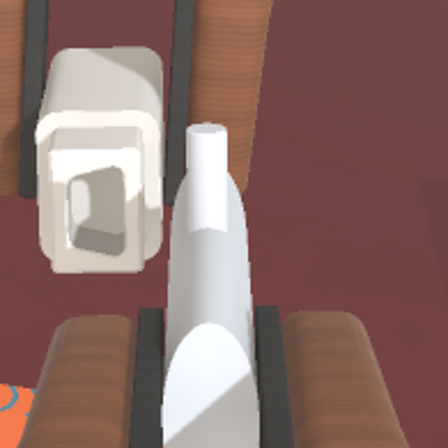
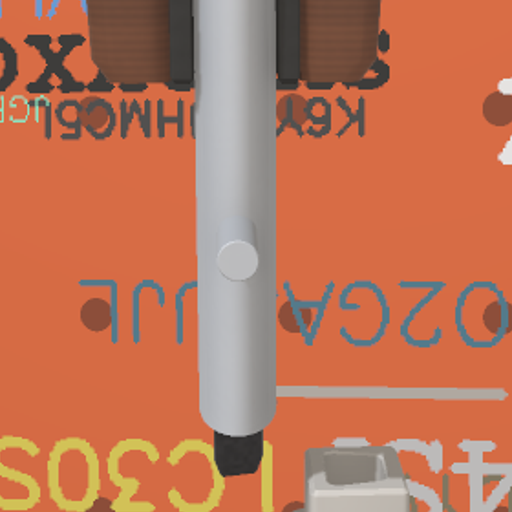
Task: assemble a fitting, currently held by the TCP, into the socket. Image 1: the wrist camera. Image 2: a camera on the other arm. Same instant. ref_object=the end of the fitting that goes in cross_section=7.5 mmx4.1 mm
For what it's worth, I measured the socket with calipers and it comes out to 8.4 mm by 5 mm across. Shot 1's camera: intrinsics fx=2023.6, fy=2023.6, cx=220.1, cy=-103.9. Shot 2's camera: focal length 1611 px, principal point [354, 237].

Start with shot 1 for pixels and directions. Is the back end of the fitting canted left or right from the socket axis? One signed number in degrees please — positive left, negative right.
0
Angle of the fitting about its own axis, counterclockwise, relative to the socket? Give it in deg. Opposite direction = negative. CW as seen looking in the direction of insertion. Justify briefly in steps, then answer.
Across its tip, its midline runs from [191, 220] to [226, 220]
Matched to the socket, that would run from [191, 220] to [226, 220]
So it's rolled about 0°
=> 0
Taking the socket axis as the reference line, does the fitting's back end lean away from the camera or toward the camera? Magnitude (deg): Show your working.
Tip at [208, 220]
30 mm back along its center line: [210, 345]
If it were straight, that would be at [211, 371]
The difference has a component of 24.8 px toward the camera
At about 12.48 px/mm, that's 24.8 / 12.48 = 2.0 mm
Its back end leans asin(2.0 / 30) = 4° that way, so its tip points away from the camera
=> toward, 4°
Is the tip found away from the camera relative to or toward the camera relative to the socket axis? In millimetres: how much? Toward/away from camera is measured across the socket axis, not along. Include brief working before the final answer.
Shot 1: tip at [208, 220], socket at [95, 213]
Shot 2: tip at [238, 463], socket at [354, 467]
Let g be the gap along the axis, d the offset away from shot 1's camera, and s the offset to the right in shot 1
s ≈ 10.0 mm
In shot 1 it looks -0.5 mm out along the axis: 0.37 g + 0.93 d - 0.07 s = -0.5
In shot 2 it looks 0.3 mm out along the axis: 0.94 g + 0.33 d = 0.3
Solving: g = 0.3 mm, d = 0.1 mm
=> away, 0.1 mm
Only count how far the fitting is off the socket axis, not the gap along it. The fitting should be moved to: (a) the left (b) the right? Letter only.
a
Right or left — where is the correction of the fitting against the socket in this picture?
Left
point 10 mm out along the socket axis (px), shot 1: [90, 257]
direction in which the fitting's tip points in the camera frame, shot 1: [-0.01, -0.15, 0.99]
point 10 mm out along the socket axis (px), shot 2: [355, 355]
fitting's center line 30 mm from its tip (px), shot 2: [235, 121]
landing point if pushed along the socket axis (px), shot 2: [238, 467]
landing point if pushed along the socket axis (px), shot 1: [208, 219]
